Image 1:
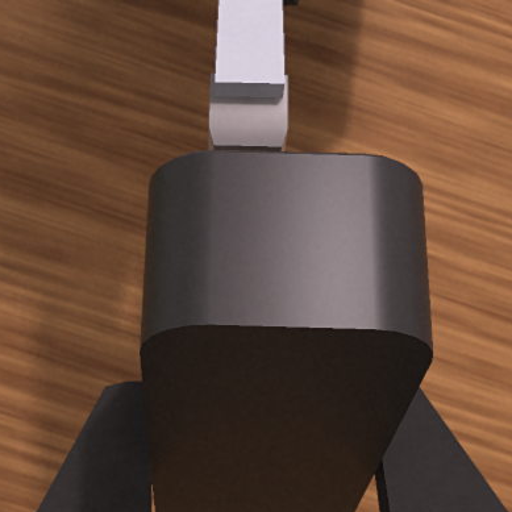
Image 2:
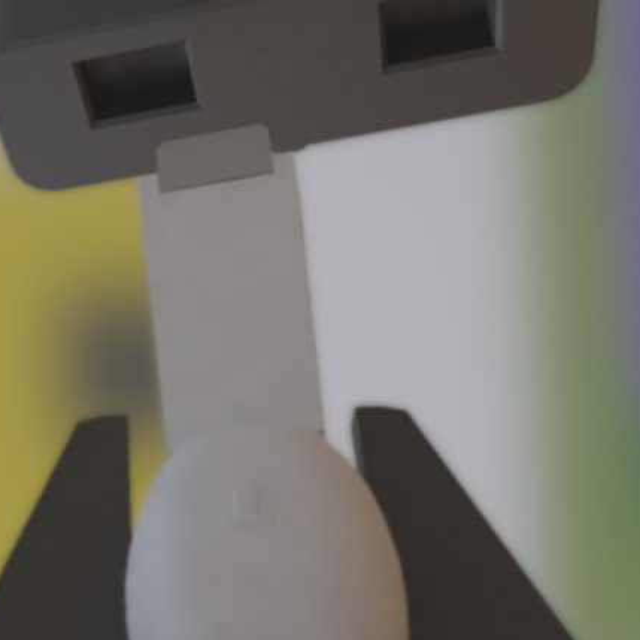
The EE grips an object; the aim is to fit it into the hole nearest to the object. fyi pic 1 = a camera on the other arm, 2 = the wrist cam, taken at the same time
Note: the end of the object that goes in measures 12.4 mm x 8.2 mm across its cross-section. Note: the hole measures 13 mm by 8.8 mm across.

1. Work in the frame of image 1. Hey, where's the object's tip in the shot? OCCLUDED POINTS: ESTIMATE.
[245, 174]
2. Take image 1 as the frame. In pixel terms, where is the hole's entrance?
[244, 262]
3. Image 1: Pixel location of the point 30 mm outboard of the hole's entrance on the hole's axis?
[247, 16]
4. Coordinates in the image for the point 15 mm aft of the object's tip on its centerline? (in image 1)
[246, 64]
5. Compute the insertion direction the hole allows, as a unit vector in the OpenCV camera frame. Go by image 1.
[-0.04, 0.92, -0.39]
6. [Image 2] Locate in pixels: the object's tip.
[216, 158]
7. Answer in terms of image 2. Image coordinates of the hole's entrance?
[138, 86]
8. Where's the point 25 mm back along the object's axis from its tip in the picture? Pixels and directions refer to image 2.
[233, 318]
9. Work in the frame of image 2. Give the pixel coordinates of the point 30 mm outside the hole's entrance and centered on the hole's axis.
[147, 257]
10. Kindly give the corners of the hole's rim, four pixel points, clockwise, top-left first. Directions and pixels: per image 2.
[78, 65], [184, 45], [197, 105], [95, 124]
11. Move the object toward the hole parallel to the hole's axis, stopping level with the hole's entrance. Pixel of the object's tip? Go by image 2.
[207, 75]
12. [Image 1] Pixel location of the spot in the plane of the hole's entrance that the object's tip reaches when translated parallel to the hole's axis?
[243, 302]
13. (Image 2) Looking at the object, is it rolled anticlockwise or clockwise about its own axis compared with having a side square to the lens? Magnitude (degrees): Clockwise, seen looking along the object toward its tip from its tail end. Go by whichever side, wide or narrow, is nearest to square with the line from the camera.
4° anticlockwise
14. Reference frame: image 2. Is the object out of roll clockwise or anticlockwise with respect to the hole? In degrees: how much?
0°
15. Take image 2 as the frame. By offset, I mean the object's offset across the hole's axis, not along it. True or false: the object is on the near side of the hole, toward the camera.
True
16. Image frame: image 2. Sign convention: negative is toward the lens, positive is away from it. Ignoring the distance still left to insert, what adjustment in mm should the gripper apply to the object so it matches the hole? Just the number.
1
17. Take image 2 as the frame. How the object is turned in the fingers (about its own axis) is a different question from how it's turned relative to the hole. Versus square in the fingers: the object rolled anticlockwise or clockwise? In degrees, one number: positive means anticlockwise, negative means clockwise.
11
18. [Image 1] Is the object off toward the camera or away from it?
away
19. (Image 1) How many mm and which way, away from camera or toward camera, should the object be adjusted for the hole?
8 mm toward the camera.
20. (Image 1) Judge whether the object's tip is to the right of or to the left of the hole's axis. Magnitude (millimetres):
0 mm
